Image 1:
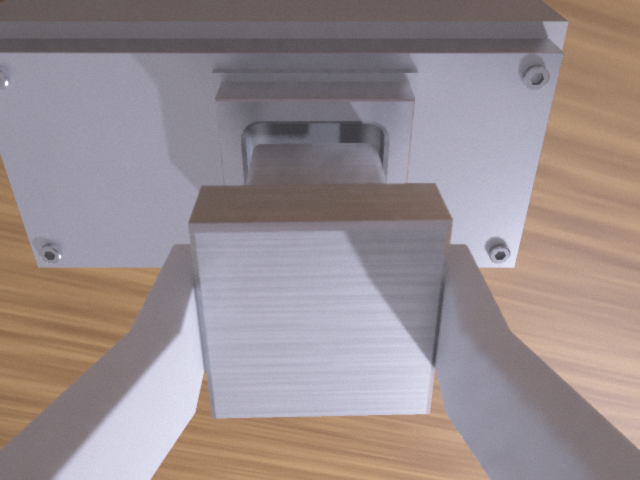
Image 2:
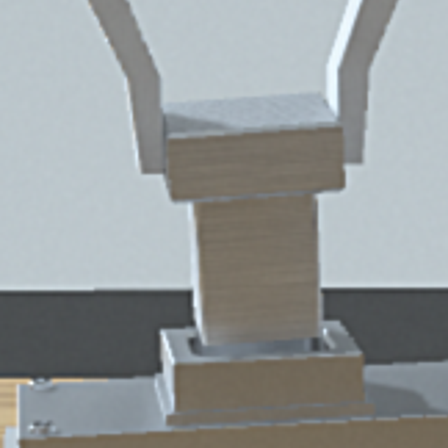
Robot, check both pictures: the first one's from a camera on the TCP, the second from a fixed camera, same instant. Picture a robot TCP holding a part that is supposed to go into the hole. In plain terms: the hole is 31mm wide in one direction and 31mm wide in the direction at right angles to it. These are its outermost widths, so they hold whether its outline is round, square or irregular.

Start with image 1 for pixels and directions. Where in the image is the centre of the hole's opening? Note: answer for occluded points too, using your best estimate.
(315, 187)
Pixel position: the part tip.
(315, 200)
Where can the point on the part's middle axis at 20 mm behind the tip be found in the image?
(317, 242)
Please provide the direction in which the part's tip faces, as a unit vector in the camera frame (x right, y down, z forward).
[-0.03, -0.49, 0.87]
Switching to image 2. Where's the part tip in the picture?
(257, 325)
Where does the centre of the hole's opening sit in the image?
(258, 340)
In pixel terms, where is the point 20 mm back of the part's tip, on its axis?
(253, 240)
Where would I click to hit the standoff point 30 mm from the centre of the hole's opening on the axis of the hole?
(254, 210)
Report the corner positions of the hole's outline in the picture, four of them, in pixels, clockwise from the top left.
(187, 332), (317, 325), (333, 349), (196, 356)
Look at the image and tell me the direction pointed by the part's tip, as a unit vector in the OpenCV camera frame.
[0.06, 0.93, 0.36]
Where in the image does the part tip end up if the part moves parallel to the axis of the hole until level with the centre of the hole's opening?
(258, 339)
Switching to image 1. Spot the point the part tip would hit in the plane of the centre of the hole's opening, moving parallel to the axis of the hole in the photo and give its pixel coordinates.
(315, 193)
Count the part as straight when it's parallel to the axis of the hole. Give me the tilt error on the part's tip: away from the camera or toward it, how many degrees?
Away from the camera, 5°
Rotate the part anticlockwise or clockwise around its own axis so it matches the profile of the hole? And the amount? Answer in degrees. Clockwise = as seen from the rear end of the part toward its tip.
0°
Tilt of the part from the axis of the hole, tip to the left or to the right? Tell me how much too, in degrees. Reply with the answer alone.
1° left
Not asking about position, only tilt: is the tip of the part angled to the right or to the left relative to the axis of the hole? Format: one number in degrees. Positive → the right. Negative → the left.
-1
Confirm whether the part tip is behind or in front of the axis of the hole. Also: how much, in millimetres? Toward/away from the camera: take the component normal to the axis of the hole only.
2 mm behind
